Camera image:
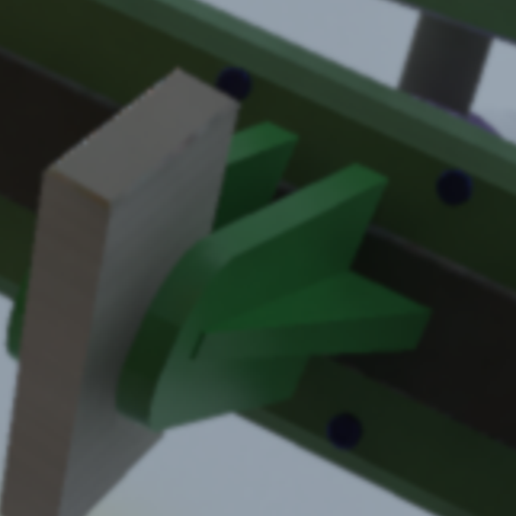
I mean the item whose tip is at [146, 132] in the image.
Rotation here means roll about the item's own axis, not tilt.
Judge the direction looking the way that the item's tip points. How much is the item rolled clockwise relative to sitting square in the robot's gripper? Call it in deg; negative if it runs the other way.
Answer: -6
